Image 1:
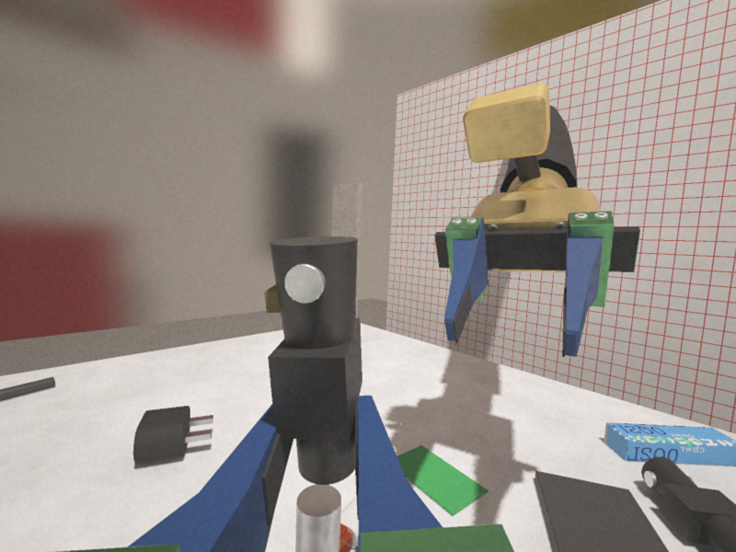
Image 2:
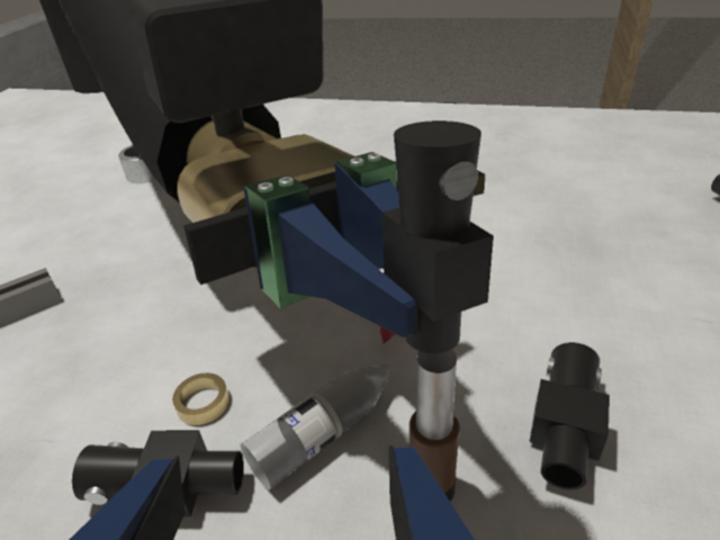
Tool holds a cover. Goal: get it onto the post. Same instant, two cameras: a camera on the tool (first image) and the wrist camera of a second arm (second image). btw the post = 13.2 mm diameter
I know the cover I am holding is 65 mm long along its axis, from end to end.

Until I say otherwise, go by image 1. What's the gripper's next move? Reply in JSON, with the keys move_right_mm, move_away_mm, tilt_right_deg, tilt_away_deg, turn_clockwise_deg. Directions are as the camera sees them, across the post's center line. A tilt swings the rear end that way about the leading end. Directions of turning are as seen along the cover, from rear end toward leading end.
{"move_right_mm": -2.4, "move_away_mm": 0.1, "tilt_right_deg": 5, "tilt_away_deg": 5, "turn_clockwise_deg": 0}
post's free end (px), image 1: [319, 499]
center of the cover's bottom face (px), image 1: [328, 462]
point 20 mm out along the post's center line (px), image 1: [321, 435]
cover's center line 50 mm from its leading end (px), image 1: [318, 298]
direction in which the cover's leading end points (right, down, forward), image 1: [0.03, 0.98, 0.20]
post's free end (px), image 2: [436, 358]
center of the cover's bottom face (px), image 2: [432, 336]
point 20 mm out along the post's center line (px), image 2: [438, 313]
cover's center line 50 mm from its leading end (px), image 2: [435, 188]
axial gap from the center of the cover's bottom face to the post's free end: 12 mm
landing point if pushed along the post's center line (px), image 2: [431, 361]
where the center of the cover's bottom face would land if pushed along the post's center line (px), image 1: [327, 499]
